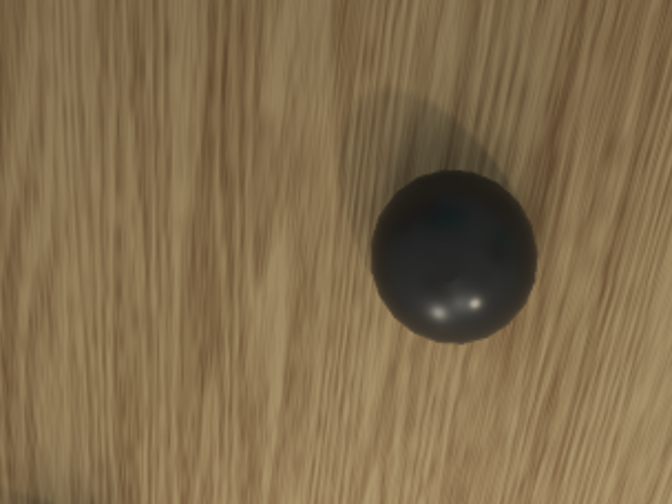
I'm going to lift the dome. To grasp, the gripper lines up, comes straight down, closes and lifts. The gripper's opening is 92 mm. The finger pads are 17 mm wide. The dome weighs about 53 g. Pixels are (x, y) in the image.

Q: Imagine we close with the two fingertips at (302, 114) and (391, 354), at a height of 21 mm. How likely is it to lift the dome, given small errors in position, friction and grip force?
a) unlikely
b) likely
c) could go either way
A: a
